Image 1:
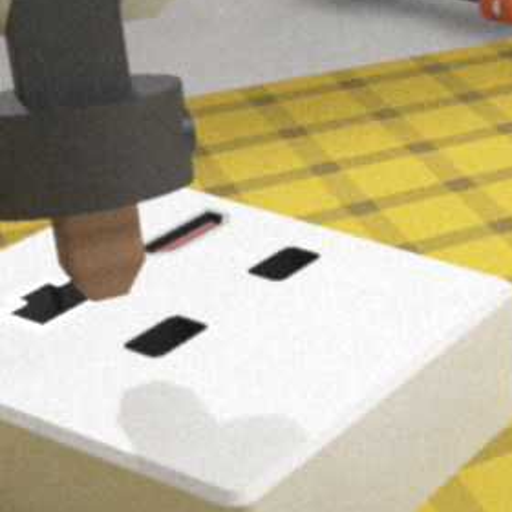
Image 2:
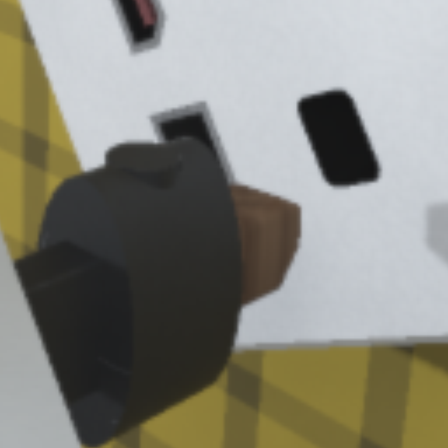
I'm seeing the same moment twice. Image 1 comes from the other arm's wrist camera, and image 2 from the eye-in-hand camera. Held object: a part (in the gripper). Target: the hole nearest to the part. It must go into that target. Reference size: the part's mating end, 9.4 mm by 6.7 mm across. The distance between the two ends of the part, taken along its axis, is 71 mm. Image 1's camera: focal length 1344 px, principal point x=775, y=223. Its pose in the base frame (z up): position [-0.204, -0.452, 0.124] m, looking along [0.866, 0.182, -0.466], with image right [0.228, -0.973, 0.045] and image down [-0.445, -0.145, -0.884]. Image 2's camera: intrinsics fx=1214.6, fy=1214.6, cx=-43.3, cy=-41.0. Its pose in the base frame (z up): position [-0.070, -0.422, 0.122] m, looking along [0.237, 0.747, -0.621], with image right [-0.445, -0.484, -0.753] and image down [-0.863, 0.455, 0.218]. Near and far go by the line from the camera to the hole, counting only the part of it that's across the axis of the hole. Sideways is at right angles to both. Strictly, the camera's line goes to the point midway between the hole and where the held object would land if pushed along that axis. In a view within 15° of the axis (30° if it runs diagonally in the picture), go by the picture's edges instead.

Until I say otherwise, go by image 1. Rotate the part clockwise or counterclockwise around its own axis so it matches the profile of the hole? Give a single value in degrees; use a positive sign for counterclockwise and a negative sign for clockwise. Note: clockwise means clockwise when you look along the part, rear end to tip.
27.2
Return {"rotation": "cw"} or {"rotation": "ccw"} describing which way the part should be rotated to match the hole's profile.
{"rotation": "ccw"}
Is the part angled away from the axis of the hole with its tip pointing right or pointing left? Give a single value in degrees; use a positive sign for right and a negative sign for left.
-2.3
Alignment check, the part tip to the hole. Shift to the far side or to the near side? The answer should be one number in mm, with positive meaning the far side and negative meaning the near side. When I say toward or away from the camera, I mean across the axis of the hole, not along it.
1
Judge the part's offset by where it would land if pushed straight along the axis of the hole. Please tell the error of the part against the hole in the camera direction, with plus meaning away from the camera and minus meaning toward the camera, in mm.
-1 mm
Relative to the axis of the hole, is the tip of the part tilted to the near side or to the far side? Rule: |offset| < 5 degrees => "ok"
ok
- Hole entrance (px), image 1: x=166, y=336
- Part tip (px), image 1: x=107, y=293
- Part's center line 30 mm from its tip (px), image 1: x=70, y=70
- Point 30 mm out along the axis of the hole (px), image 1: x=125, y=131
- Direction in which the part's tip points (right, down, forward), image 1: [-0.05, 0.92, 0.40]
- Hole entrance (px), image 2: x=337, y=138
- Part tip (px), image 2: x=286, y=222
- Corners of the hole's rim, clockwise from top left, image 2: x=292, y=99, x=348, y=85, x=385, y=180, x=327, y=189
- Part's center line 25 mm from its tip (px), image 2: x=99, y=306
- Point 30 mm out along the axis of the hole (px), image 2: x=139, y=249
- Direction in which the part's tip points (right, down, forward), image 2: [0.79, -0.16, 0.59]
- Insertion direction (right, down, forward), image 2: [0.75, -0.22, 0.62]
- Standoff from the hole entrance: 9 mm
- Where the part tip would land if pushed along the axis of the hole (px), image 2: x=335, y=192
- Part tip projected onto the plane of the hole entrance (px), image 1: x=119, y=349
